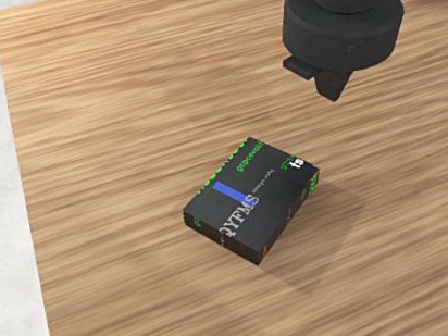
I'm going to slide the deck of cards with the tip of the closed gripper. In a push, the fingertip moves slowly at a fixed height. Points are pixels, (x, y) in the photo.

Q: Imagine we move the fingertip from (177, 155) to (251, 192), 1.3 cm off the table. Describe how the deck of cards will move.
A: It slides along with almost no turn.
